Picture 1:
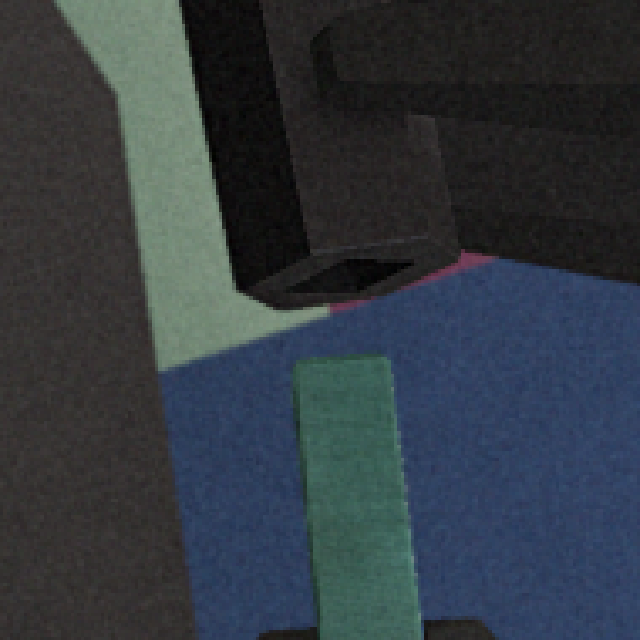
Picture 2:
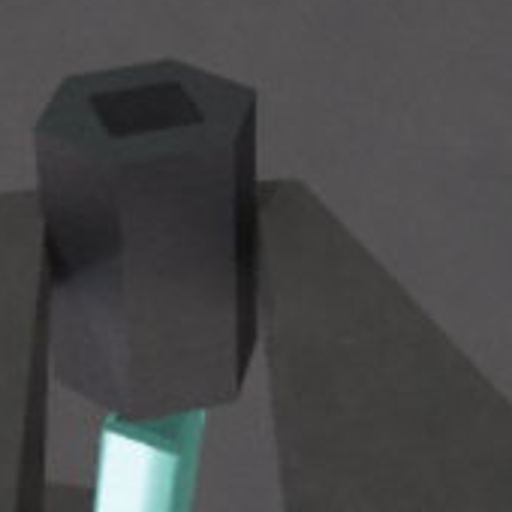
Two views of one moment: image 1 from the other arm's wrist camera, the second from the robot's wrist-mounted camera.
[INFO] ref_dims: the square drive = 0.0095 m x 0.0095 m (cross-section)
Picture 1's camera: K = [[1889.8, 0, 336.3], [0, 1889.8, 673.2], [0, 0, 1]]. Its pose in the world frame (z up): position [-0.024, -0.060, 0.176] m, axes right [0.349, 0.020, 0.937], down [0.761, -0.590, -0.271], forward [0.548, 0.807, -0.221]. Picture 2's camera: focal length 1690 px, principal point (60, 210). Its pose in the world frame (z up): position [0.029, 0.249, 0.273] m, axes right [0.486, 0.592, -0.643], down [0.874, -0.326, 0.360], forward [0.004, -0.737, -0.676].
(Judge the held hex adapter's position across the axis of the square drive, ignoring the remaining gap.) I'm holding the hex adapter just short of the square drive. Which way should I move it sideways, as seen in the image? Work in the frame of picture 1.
Left.
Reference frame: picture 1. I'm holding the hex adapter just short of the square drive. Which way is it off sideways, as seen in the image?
Right.
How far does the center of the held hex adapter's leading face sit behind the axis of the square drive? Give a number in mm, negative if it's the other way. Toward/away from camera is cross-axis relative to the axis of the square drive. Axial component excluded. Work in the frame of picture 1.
+0.2
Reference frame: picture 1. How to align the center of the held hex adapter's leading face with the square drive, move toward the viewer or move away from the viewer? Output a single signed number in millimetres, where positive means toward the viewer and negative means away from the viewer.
+0.2
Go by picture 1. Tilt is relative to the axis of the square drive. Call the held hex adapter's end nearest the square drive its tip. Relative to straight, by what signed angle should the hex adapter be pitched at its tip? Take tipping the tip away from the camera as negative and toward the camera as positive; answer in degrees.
+10°
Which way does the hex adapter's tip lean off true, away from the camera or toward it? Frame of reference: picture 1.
Away
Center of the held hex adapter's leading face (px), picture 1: (350, 277)
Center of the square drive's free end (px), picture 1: (338, 369)
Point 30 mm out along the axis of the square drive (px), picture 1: (307, 92)
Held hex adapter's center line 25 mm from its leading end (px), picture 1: (302, 33)
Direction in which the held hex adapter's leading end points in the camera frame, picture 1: [0.19, 0.98, -0.05]
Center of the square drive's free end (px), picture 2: (155, 409)
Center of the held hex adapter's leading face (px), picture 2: (156, 361)
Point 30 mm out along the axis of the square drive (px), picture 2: (180, 205)
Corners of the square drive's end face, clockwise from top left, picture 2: (136, 376), (199, 398), (175, 443), (110, 420)
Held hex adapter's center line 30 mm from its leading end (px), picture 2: (146, 118)
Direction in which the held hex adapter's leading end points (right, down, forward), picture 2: [0.06, 0.86, 0.51]
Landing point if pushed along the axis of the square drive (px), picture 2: (149, 422)
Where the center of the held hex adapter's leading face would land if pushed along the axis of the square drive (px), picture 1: (361, 367)
